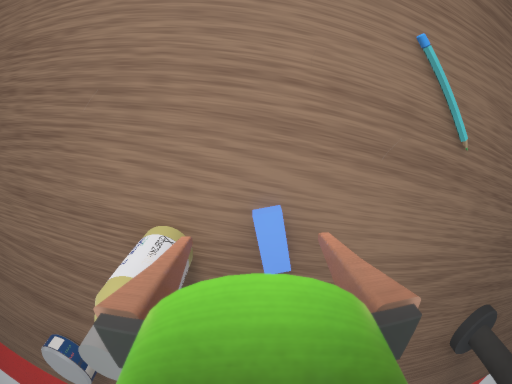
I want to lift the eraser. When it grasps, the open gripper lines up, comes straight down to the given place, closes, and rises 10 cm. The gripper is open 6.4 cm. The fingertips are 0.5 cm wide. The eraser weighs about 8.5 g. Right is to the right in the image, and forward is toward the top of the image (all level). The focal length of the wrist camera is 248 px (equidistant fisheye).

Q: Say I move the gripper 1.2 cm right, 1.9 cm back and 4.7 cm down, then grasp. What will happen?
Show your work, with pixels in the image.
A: Open fingertips: (226, 233) and (315, 230)
Their height above the table: 0.5 cm
Way in: clear.
The fingers overlap it by 0.5 cm from their tips.
Width at the pads: 2.0 cm
Once gripped, the pads press on it about 10° from head-on.
Weight: about 8.5 g
Center of mass: (272, 241), 0.8 cm horizontally from the middle of where it's gripped
The pads can hold that.
Answer: It's held firmly, and lifts cleanly.
